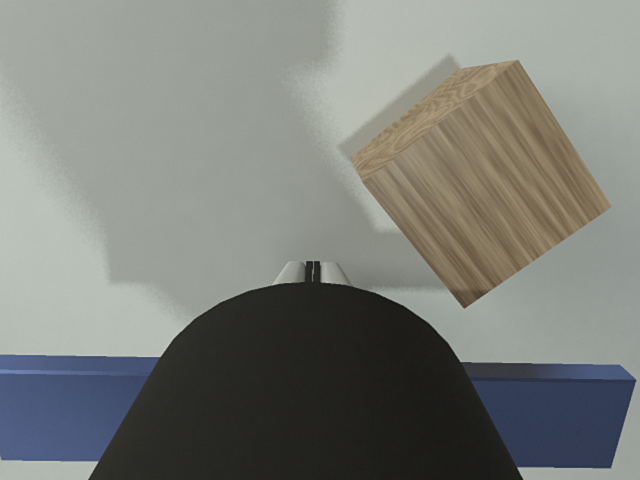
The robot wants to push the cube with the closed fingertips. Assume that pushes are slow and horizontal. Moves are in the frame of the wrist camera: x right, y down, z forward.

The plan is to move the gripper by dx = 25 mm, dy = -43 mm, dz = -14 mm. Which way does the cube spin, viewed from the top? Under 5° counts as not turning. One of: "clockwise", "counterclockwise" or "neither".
clockwise

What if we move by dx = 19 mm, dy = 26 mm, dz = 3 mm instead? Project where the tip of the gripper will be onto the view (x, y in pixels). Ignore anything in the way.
(368, 354)

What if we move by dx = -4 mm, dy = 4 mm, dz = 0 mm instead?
(301, 292)
